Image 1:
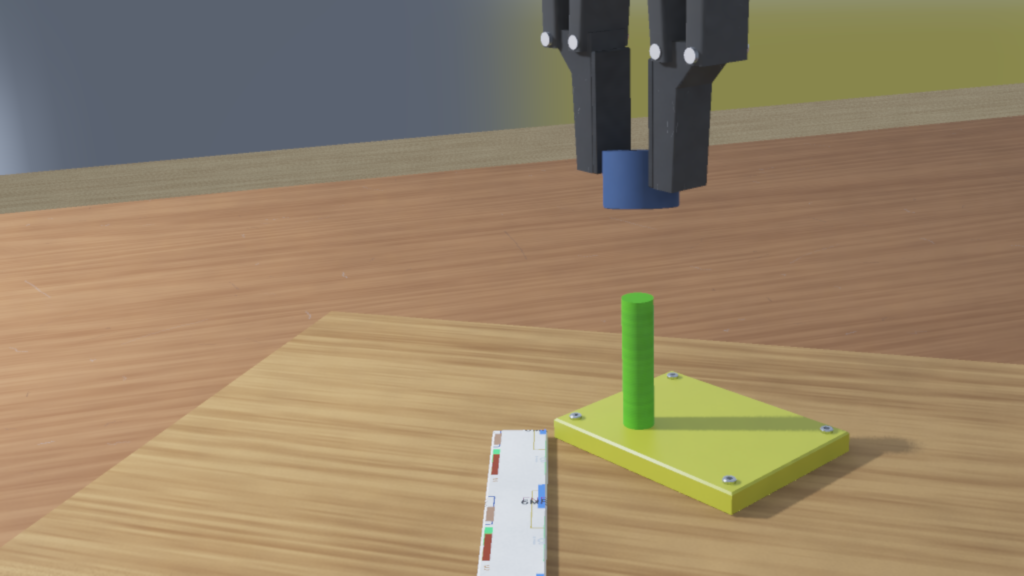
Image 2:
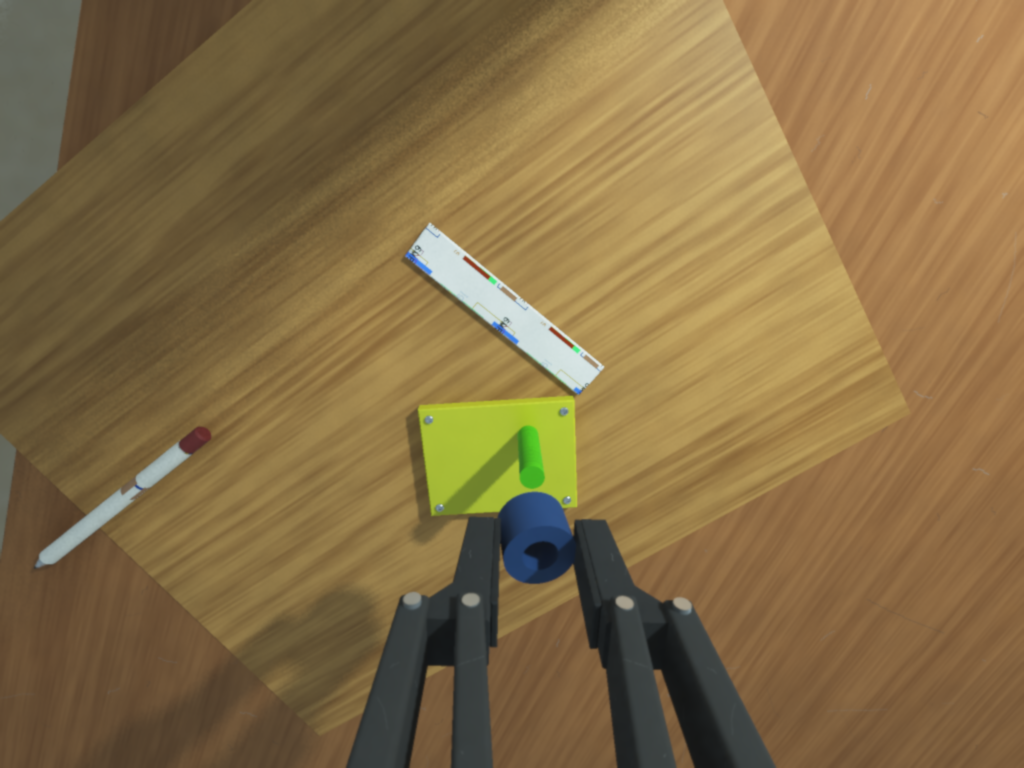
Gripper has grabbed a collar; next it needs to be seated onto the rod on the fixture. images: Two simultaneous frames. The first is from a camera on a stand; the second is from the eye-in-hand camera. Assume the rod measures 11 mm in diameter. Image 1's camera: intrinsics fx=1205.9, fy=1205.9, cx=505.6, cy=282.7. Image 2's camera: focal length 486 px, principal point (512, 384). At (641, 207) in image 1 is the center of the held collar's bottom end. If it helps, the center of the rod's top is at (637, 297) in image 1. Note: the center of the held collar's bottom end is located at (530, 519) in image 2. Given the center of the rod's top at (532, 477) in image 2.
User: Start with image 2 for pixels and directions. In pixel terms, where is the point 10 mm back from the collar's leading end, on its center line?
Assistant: (535, 537)

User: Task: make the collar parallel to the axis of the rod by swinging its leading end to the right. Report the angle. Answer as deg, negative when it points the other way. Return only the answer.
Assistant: 7.3

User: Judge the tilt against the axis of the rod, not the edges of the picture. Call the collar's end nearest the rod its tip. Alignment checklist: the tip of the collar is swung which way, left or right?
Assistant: left

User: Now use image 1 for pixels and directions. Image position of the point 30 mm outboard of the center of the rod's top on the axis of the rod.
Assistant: (636, 212)

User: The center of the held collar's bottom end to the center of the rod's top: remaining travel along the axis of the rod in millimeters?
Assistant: 32.2 mm

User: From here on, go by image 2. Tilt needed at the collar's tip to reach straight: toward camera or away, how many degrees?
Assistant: Away, 7.9°

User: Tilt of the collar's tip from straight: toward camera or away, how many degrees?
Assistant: Toward, 7.9°

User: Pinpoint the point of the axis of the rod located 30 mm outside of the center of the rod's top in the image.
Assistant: (535, 515)

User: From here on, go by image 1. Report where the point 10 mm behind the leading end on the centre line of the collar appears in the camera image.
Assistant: (640, 176)

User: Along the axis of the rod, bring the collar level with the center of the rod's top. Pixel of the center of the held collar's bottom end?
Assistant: (642, 299)

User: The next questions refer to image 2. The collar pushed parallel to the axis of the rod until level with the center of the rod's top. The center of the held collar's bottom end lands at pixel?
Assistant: (527, 477)
